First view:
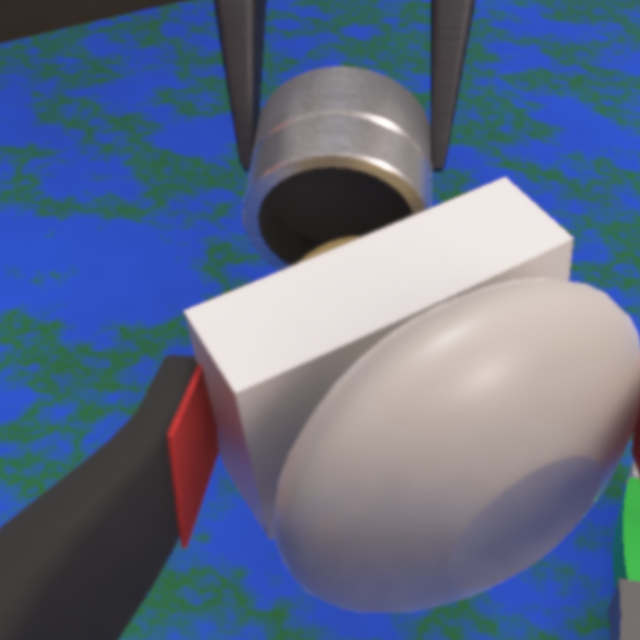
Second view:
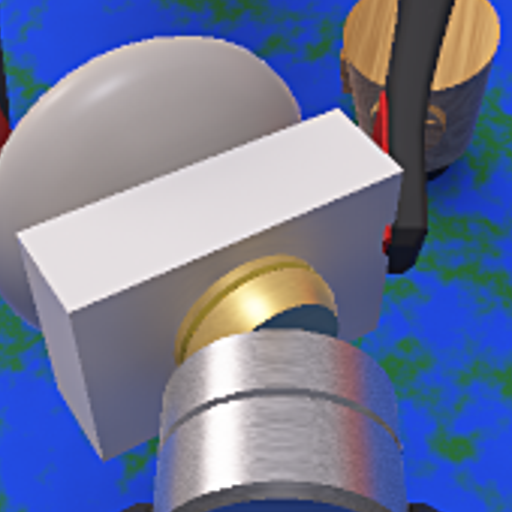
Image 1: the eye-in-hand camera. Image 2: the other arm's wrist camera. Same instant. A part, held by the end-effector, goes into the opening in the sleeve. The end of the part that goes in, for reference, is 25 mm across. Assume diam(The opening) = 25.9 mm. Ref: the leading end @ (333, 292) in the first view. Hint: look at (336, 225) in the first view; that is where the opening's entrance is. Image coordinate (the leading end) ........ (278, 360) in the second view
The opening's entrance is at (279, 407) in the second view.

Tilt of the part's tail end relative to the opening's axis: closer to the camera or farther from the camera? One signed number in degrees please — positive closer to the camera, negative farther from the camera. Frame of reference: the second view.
4
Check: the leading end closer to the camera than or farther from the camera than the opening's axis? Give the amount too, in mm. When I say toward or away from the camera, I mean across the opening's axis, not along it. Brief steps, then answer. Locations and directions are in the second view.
The second view: leading end at (278, 360), opening at (279, 407)
The first view: leading end at (333, 292), opening at (336, 225)
Let g be the gap along the axis, d the offset away from the second view's camera, and s the offset to the right in the second view
s ≈ -0.1 mm
In the second view it looks 6.8 mm out along the axis: 0.78 g - 0.63 d = 6.8
In the first view it looks 10.5 mm out along the axis: 0.71 g + 0.7 d + 0.07 s = 10.5
Solving: g = 11.5 mm, d = 3.4 mm
So: Farther, 3.4 mm
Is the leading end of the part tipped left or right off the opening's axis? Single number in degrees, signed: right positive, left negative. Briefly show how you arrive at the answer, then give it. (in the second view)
Leading end at (278, 360)
50 mm back along its center line: (121, 164)
If it were straight, that would be at (276, 151)
The difference has a component of 151.7 px left
At about 5.72 px/mm, that's 151.7 / 5.72 = 26.5 mm
Its tail end leans asin(26.5 / 50) = 32° that way, so its leading end points right
So: 32
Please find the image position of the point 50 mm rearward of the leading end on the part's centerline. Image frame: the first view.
(520, 517)
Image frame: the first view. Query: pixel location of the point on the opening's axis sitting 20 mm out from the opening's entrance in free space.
(328, 319)
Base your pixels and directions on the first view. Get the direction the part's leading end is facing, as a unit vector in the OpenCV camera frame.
[-0.53, -0.49, 0.69]
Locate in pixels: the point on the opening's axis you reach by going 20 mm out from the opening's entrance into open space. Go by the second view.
(278, 302)
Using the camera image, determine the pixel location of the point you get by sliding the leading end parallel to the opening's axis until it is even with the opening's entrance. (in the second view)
(278, 422)
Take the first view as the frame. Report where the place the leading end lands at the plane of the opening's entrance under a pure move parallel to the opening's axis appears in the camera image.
(338, 240)
